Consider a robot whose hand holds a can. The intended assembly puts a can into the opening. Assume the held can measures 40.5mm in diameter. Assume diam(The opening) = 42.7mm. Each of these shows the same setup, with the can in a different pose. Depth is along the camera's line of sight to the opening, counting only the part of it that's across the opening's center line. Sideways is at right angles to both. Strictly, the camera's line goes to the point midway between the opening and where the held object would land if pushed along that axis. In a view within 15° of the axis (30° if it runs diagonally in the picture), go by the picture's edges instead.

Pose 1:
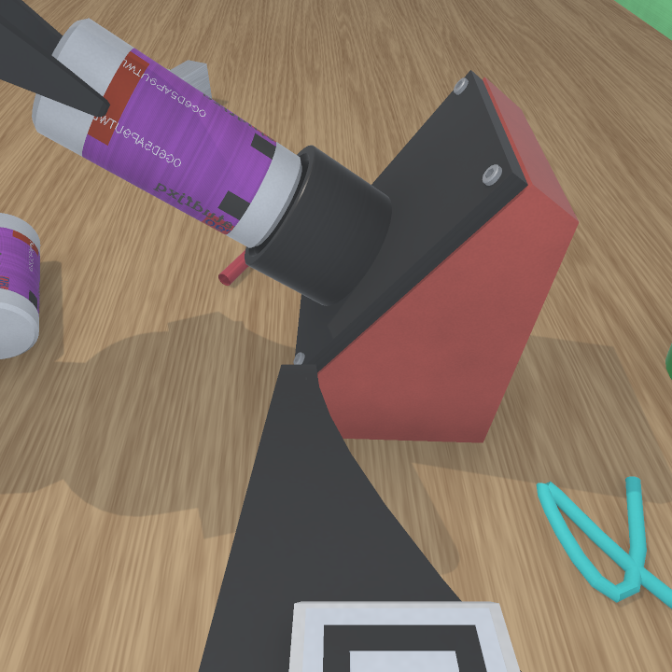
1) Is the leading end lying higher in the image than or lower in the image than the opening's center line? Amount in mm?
0 mm
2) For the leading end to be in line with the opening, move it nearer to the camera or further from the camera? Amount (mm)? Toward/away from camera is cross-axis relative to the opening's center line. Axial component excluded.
0 mm
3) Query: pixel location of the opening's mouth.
(277, 205)

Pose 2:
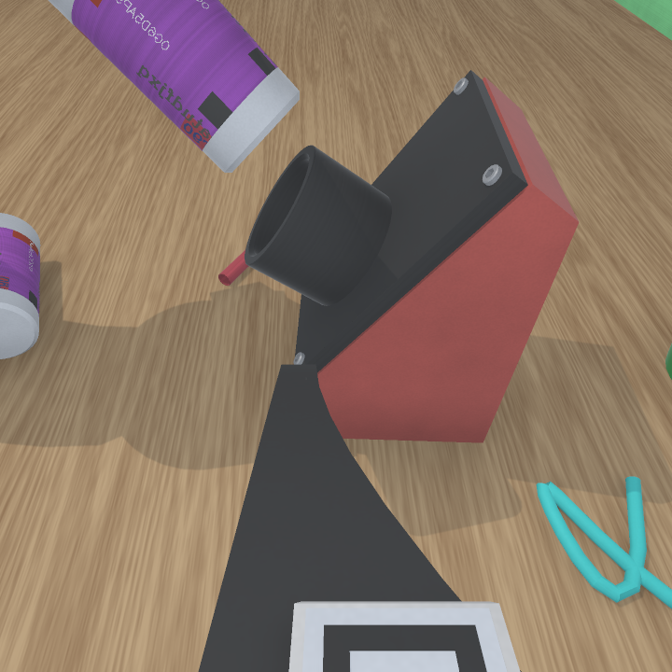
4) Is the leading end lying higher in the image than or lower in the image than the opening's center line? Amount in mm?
19 mm higher
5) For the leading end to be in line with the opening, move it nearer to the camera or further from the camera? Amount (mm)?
1 mm further
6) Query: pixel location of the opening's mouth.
(277, 205)

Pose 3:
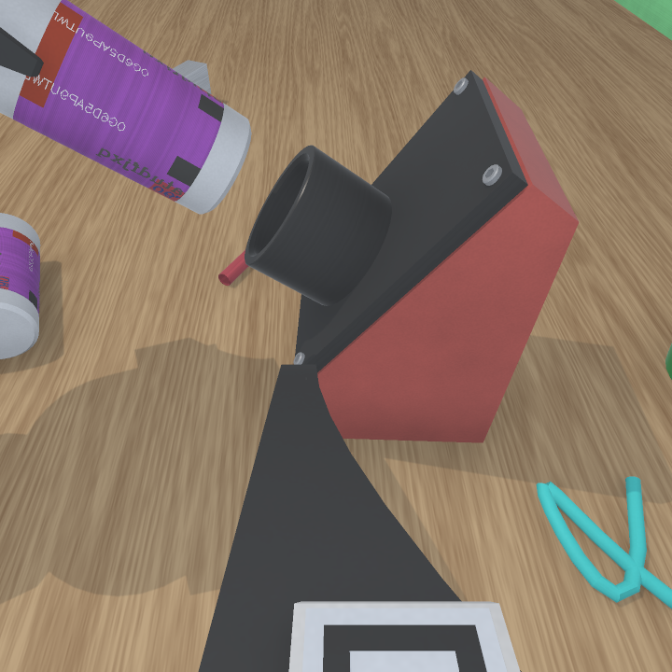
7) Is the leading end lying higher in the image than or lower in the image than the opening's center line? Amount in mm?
2 mm higher
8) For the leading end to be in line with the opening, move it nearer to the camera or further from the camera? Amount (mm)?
5 mm nearer
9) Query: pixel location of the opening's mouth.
(277, 205)

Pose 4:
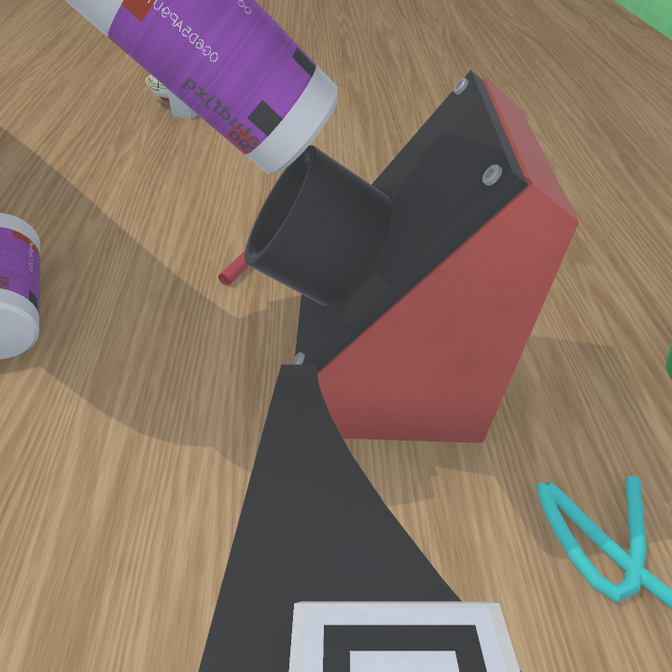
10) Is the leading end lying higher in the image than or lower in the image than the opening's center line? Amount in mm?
28 mm higher
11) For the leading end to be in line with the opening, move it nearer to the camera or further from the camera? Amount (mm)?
3 mm further
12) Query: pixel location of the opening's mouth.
(277, 205)

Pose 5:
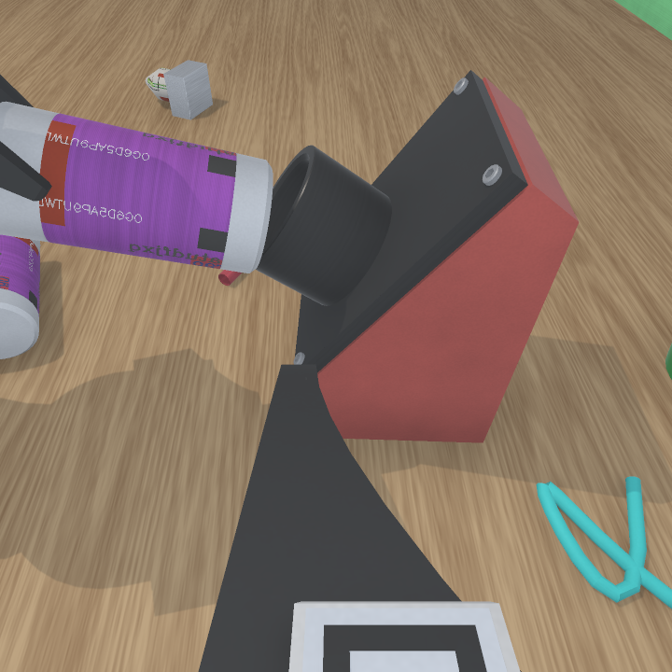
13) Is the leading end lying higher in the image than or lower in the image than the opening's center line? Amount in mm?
7 mm lower
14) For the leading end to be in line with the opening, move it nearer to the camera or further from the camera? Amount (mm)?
18 mm further
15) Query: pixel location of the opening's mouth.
(277, 205)
